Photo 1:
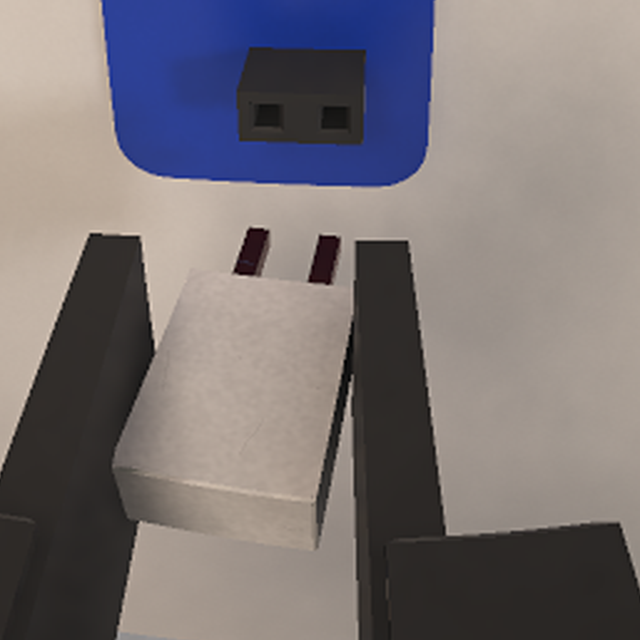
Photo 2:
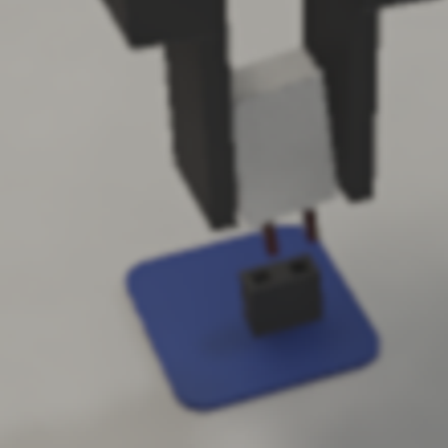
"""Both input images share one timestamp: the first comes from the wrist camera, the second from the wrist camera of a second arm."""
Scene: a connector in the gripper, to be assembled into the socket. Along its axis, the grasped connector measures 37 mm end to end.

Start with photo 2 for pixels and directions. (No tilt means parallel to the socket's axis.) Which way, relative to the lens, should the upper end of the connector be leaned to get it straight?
Away from the lens
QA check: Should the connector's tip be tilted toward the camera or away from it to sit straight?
The tip should be tilted 5° toward the camera.
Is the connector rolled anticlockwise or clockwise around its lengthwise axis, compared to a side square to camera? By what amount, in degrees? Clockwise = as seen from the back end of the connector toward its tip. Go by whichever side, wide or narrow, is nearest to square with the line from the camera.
Hard to tell from this view: probably between 5° anticlockwise and 34° anticlockwise. A closer look or another angle would help.
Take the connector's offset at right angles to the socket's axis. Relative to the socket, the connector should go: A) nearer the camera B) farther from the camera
B
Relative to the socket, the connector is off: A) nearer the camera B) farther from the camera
A
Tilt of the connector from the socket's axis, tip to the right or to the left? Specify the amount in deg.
4° right
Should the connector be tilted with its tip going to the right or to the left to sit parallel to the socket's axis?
left
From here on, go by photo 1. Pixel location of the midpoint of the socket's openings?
[300, 119]
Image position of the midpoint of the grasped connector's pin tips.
[294, 240]
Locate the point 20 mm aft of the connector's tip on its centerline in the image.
[256, 371]
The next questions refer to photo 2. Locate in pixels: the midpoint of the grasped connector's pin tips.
[292, 245]
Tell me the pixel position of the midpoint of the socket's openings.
[279, 271]
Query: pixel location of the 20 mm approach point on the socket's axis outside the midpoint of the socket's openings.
[272, 184]
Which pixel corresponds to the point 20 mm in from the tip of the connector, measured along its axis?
[277, 158]
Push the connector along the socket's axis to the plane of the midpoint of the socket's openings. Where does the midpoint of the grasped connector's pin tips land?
[296, 297]
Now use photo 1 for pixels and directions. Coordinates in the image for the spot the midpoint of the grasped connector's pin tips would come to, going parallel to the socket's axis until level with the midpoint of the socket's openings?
[303, 179]
